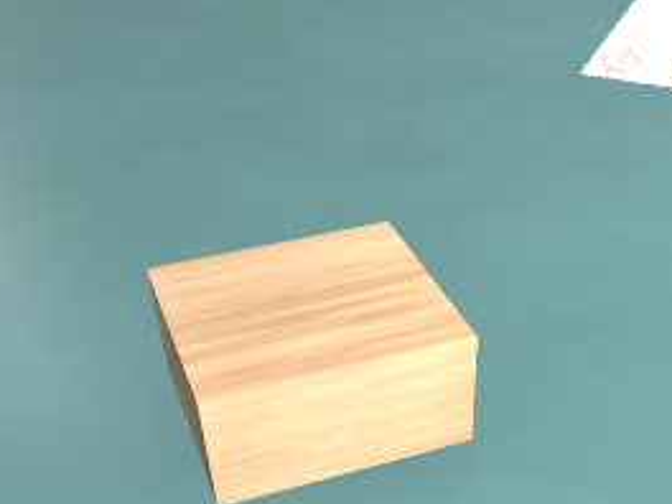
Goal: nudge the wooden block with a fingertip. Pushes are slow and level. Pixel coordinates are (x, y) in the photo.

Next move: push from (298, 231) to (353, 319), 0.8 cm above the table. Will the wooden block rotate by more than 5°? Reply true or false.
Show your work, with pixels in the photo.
In the photo, it goes mostly down.
The center of mass is at (309, 354). Projected to the push's height, it's at (310, 375).
The push's line passes right of the center of mass.
Pushing down, right of the center of mass, turns it clockwise.
Answer: true
